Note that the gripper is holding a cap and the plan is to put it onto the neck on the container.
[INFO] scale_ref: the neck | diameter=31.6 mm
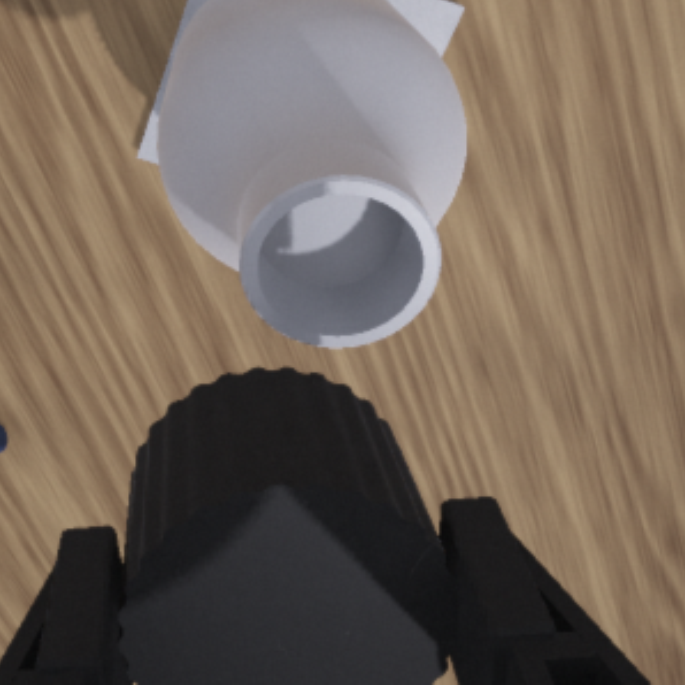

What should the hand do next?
Tilt the cap's tail end 5 degrees left and 6 degrees away from the camera, pivoting on its leading end. Move the cap 15 mm right and 20 mm towards the camera. Then push it straight on.
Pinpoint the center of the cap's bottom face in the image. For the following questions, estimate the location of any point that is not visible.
(267, 487)
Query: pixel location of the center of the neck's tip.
(339, 268)
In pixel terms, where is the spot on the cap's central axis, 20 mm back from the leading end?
(288, 617)
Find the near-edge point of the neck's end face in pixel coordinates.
(329, 181)
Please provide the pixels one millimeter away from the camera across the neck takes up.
5.5
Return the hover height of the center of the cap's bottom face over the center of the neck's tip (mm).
22 mm
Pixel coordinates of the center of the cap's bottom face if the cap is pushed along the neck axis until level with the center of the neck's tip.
(261, 380)
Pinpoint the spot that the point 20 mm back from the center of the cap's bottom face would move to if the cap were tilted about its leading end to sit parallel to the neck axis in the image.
(276, 632)
